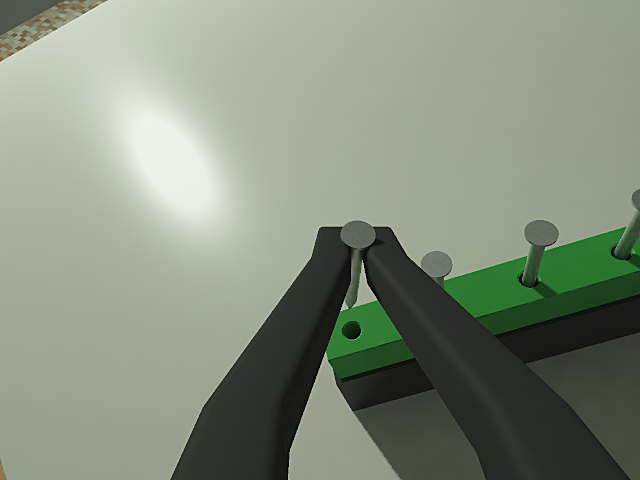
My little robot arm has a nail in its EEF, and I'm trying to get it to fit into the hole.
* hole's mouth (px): (352, 330)
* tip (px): (349, 308)
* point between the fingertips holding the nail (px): (354, 242)
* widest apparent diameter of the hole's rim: 18 px
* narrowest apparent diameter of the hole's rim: 16 px
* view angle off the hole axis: 26°
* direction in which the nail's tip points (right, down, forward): [0.00, 0.59, 0.81]
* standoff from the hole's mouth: 11.8 mm
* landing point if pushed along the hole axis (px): (355, 321)
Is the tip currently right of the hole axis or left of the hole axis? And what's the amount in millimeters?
2.5 mm right
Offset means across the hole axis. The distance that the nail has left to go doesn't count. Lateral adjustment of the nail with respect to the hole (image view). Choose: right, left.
Left
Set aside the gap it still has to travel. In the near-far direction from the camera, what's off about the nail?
It's too far from the camera.
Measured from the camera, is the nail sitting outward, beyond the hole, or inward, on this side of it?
Outward
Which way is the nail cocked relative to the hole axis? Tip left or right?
left
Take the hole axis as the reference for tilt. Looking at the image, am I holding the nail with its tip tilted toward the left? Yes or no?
Yes
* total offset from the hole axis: 3.7 mm
